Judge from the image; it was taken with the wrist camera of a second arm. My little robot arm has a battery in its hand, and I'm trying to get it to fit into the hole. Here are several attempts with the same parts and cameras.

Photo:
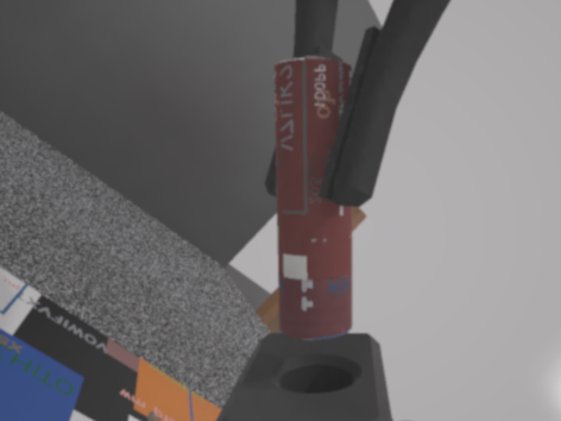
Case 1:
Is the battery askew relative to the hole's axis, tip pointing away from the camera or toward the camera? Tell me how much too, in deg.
0°
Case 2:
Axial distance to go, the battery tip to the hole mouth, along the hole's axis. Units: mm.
9 mm

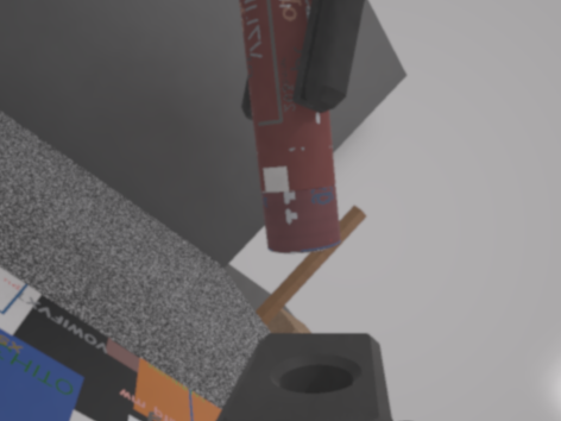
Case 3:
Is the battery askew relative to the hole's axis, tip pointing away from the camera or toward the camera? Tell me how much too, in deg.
Away, 2°
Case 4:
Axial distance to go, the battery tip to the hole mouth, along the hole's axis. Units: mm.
25 mm

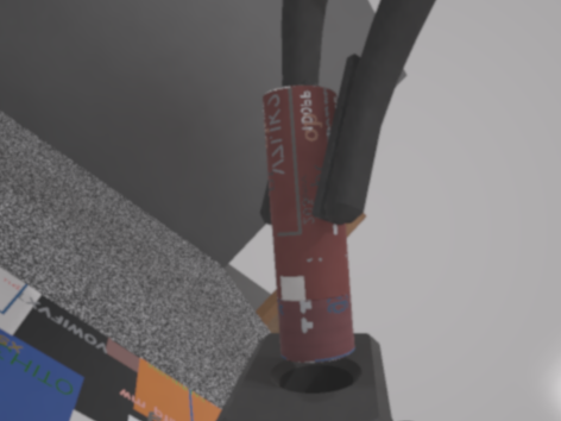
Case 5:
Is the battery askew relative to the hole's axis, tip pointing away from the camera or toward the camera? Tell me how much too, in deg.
Toward, 7°
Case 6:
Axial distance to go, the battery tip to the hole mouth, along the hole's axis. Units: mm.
5 mm

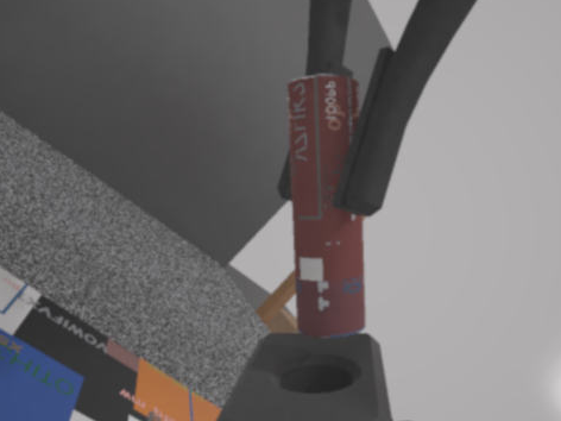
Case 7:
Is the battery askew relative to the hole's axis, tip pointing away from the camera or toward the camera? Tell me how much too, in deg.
Toward, 2°
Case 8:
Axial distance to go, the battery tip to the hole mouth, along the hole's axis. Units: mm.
7 mm

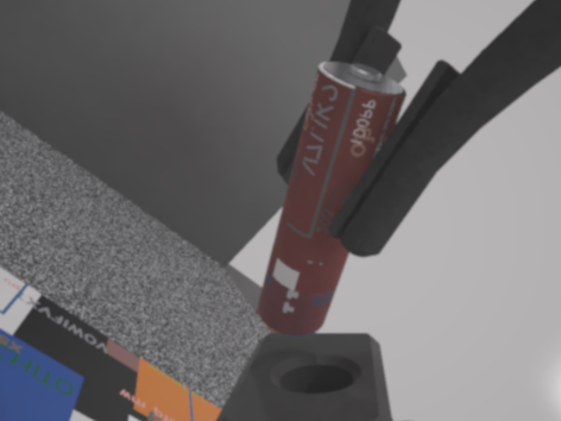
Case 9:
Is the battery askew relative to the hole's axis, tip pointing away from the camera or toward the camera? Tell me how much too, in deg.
Away, 26°
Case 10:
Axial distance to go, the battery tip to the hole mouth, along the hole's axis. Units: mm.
11 mm

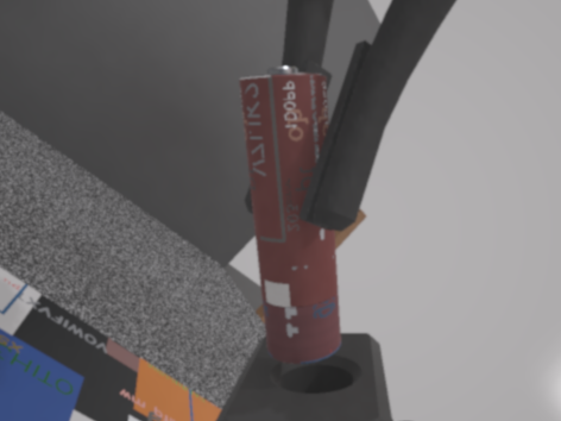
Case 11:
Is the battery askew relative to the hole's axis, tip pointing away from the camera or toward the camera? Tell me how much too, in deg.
Away, 8°
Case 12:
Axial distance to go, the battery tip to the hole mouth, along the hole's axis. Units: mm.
6 mm

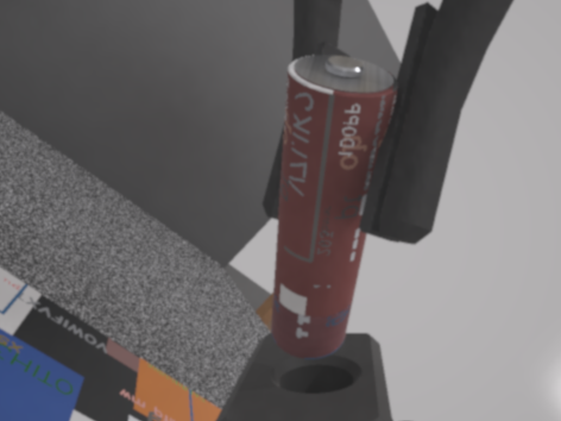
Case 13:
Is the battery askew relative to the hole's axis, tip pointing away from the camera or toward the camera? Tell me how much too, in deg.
Away, 31°
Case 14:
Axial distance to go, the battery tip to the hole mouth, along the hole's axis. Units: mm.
10 mm

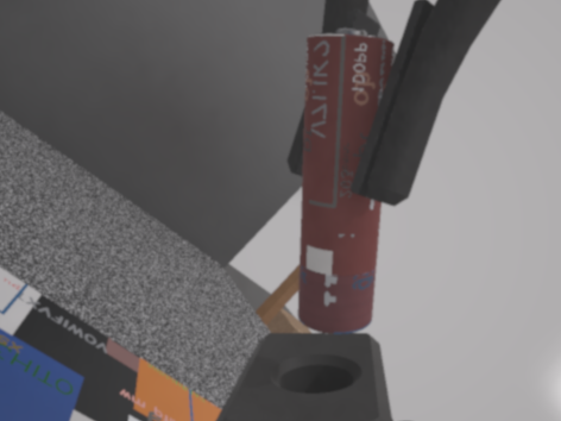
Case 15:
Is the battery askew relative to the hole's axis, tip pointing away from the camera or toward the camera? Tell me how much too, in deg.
Away, 9°
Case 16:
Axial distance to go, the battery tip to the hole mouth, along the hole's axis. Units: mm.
12 mm
